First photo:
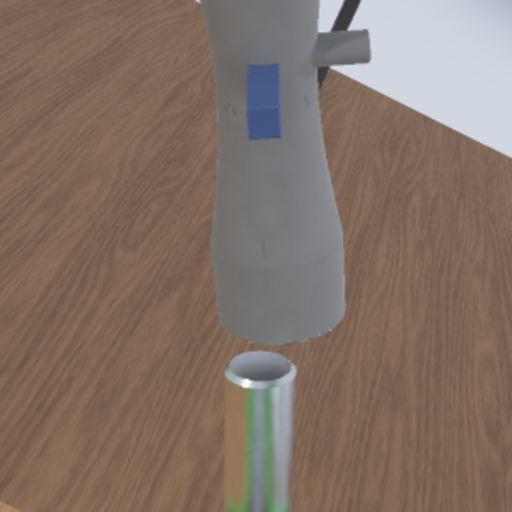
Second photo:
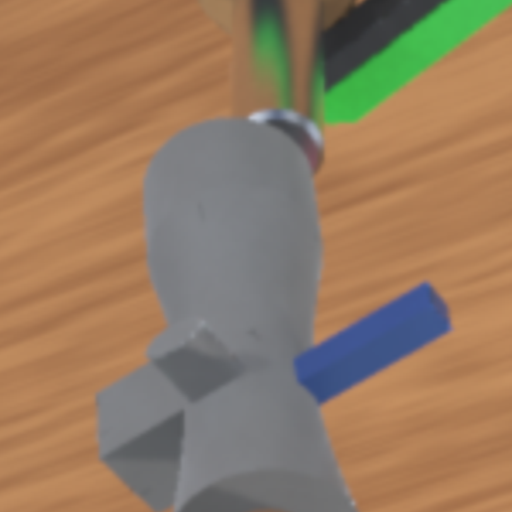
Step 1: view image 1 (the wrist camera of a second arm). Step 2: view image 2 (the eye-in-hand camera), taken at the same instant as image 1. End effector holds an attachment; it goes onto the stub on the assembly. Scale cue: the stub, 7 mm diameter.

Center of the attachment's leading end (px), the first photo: (281, 314)
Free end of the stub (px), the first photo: (260, 365)
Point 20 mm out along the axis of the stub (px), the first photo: (263, 164)
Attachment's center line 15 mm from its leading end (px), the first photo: (271, 165)
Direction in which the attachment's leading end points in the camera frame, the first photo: [0.08, 0.81, 0.58]
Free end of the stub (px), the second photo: (276, 155)
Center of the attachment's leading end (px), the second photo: (228, 187)
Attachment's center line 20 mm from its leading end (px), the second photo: (247, 371)
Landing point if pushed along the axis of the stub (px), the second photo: (228, 155)
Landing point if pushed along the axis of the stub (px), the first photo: (280, 351)
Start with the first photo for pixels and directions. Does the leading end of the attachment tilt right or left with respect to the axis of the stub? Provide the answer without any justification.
Right
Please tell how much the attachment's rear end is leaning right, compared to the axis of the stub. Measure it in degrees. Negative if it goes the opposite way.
-4.8
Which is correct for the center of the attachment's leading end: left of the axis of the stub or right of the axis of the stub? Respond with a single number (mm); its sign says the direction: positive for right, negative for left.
+1.9
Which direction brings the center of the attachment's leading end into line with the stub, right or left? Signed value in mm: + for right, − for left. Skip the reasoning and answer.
-1.9
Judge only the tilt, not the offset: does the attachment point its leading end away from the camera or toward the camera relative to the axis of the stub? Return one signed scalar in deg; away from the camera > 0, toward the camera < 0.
+2.2
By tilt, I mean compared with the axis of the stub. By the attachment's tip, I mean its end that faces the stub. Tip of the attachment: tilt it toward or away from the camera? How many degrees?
Toward, 2.2°
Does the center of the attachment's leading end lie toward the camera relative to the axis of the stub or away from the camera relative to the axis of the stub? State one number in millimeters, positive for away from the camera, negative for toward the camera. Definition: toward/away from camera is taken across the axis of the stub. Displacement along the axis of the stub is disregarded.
+2.9
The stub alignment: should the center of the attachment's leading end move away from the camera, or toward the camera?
Toward
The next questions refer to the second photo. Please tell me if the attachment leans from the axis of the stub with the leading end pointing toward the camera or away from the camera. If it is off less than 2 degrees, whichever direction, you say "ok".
Toward
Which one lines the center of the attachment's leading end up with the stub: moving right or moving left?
Right
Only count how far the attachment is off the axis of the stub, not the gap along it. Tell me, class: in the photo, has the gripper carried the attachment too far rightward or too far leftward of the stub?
It has carried it too far leftward.
